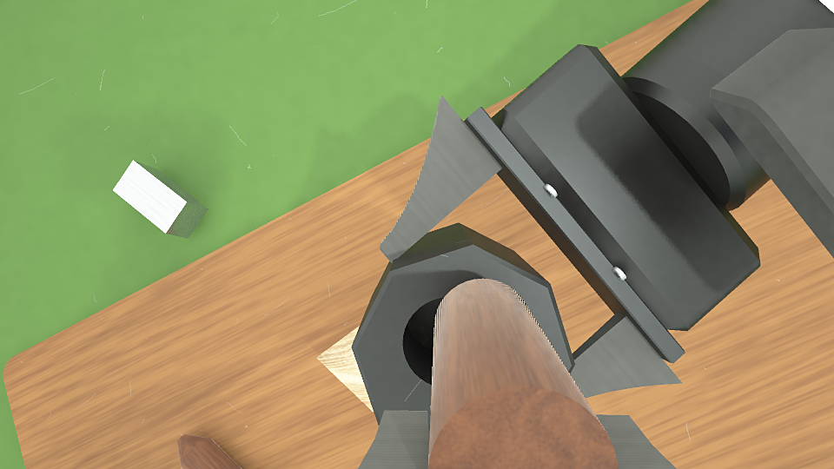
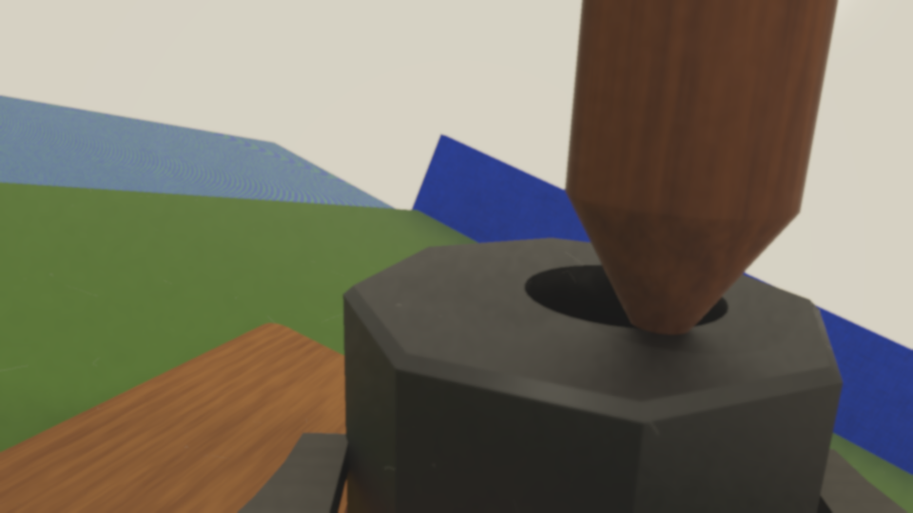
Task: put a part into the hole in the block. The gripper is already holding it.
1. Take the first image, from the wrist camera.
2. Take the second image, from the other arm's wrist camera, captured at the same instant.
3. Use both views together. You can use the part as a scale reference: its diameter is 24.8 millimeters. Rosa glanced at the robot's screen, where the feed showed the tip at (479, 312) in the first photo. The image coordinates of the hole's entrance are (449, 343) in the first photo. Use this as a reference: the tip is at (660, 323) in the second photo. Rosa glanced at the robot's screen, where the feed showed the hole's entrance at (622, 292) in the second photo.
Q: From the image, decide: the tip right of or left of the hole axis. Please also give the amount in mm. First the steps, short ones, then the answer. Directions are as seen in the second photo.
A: Tip at (660, 323), hole at (622, 292)
Gap along the axis ≈ 0.3 mm
Pushed straight in, it lands at (659, 325)
Its miss has a component of 40.0 px right
Scale that way ≈ 8.24 px/mm
Offset = 40.0 / 8.24 = 4.9 mm
So: right, 4.9 mm
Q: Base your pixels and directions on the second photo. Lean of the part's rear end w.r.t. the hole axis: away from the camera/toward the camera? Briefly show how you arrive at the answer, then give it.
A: Tip at (660, 323)
30 mm back along its center line: (695, 57)
If it were straight, that would be at (691, 56)
The difference has a component of 0.4 px away from the camera
At about 0.51 px/mm, that's 0.4 / 0.51 = 0.8 mm
Its rear end leans asin(0.8 / 30) = 2° that way, so its tip points toward the camera
So: away
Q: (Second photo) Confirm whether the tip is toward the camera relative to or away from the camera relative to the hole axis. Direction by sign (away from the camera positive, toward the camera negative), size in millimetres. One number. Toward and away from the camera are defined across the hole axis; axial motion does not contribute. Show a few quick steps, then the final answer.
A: The second photo: tip at (660, 323), hole at (622, 292)
The first photo: tip at (479, 312), hole at (449, 343)
Let g be the gap along the axis, d the offset away from the second photo's camera, and s the offset to the right in the second photo
s ≈ 4.9 mm
In the second photo it looks -3.2 mm out along the axis: 0.95 g + 0.3 d - 0.01 s = -3.2
In the first photo it looks 9.5 mm across the axis (right is positive): -0.96 d - 0.26 s = 9.5
Solving: g = 0.2 mm, d = -11.2 mm
So: -11.2
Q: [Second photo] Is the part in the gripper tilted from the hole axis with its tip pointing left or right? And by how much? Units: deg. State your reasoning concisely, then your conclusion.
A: Tip at (660, 323)
30 mm back along its center line: (695, 57)
If it were straight, that would be at (691, 56)
The difference has a component of 3.9 px right
At about 10.0 px/mm, that's 3.9 / 10.0 = 0.4 mm
Its rear end leans asin(0.4 / 30) = 1° that way, so its tip points left
So: left, 1 degree
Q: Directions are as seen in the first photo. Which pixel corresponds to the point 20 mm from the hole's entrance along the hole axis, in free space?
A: (453, 366)
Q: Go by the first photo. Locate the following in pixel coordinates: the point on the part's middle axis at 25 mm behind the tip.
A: (485, 337)
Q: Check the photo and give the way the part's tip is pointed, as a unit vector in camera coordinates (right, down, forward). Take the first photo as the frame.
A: [0.04, -0.11, 0.99]
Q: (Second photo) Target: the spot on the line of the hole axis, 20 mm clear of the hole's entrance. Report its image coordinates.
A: (638, 143)
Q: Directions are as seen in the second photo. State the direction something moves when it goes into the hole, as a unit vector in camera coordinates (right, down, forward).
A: [-0.03, 0.96, 0.27]
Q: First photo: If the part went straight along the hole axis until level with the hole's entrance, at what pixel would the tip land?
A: (478, 312)
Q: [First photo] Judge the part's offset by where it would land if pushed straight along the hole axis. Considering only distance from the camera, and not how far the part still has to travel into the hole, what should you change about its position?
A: Move it farther from the camera
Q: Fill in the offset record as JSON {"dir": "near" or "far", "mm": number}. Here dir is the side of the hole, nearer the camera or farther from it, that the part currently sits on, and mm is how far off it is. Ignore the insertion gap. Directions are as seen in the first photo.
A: {"dir": "near", "mm": 6.6}
